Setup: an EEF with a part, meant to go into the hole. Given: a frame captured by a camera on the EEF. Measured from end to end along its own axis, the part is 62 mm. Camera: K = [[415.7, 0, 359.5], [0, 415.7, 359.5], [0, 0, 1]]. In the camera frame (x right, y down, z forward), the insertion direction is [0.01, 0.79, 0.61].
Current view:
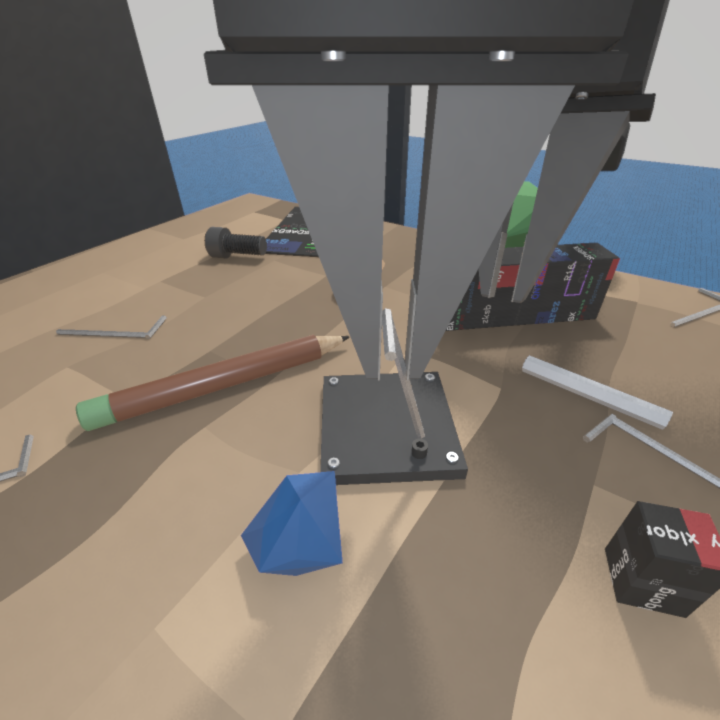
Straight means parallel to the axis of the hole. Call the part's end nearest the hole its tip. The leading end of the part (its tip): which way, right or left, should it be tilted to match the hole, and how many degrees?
Left, 15°
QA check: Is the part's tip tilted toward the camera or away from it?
The tip is tilted 4° away from the camera.
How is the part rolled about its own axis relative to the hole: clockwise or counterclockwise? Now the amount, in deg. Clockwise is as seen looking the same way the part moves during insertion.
Unclear from this view: somewhere between 8° clockwise and 27° counterclockwise. A closer look or another angle would help.
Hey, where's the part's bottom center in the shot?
[421, 435]
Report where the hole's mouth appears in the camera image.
[420, 444]
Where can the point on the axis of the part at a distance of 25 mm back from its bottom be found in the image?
[408, 392]
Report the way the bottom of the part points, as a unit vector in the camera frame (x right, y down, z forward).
[0.27, 0.75, 0.60]
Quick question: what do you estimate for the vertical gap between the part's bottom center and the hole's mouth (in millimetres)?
5.5
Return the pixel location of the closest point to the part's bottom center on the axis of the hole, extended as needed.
[421, 435]
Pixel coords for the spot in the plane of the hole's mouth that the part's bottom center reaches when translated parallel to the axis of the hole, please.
[420, 444]
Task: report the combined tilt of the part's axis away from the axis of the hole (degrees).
15
